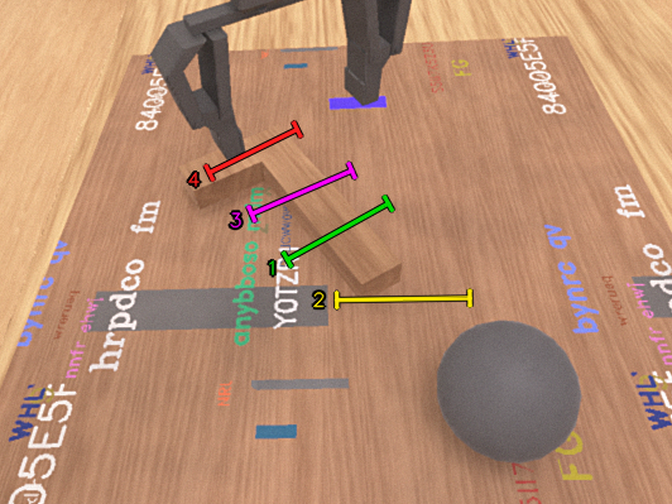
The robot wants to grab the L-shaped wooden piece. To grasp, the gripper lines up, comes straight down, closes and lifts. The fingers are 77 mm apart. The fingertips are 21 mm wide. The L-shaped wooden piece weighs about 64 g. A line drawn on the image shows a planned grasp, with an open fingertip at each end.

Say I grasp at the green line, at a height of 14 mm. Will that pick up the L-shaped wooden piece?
Yes
